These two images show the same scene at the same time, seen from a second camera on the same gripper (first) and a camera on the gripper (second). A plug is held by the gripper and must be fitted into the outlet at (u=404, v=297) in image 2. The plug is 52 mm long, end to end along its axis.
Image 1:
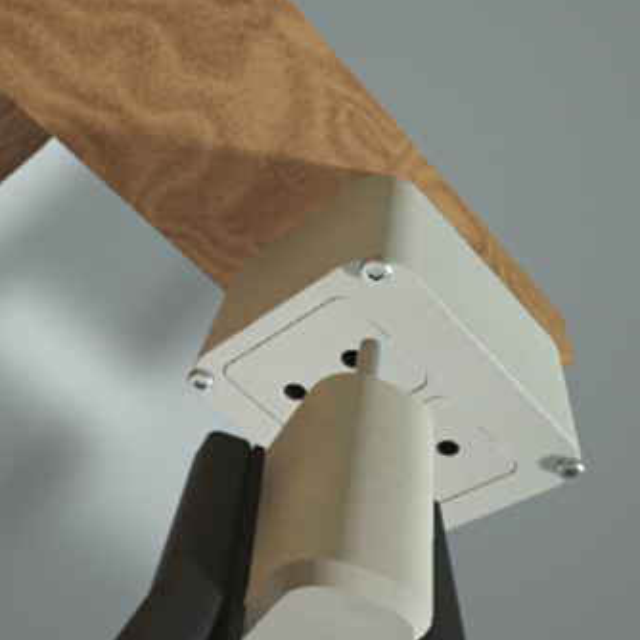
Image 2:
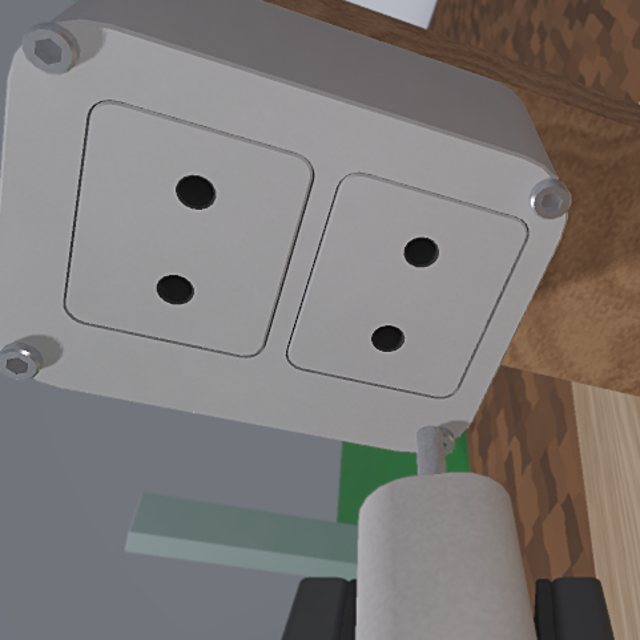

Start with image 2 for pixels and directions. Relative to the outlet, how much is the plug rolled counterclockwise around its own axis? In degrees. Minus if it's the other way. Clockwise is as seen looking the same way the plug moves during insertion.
21
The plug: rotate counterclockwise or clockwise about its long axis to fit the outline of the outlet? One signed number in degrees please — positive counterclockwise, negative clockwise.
-21
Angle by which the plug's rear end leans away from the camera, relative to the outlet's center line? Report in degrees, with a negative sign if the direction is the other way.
0
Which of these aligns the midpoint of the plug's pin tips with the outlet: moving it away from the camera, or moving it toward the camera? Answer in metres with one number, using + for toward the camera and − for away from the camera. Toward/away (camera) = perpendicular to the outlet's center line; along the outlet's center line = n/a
0.023
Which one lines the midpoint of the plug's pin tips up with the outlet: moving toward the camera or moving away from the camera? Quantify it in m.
toward, 0.023 m
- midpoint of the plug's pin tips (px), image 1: (347, 375)
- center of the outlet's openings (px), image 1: (323, 375)
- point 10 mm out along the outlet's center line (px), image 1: (317, 407)
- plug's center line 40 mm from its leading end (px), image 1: (316, 572)
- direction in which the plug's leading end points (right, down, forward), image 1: [0.11, -0.51, 0.85]
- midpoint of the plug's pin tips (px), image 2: (431, 474)
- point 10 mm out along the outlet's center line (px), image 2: (406, 330)
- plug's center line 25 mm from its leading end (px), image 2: (441, 604)
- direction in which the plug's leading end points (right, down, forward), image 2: [-0.12, -0.54, 0.83]
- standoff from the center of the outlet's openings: 0.020 m
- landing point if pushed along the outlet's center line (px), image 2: (425, 394)
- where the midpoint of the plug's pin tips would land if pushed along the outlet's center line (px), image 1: (358, 309)
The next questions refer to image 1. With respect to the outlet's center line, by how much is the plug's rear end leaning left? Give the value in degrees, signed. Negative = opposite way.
0
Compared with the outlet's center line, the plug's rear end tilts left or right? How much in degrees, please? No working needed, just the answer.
0°
